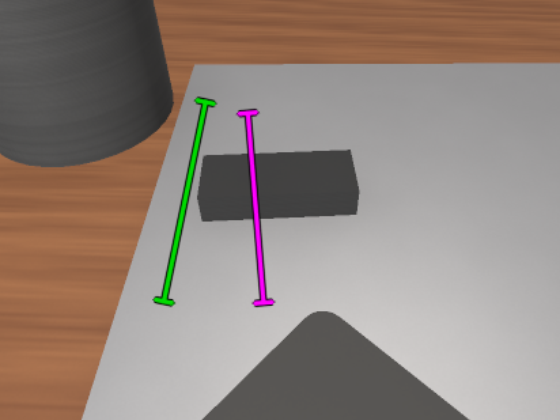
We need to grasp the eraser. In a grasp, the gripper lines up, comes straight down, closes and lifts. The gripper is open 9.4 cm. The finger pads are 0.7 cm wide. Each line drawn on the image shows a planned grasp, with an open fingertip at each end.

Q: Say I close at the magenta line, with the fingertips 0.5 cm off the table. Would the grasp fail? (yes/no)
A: no
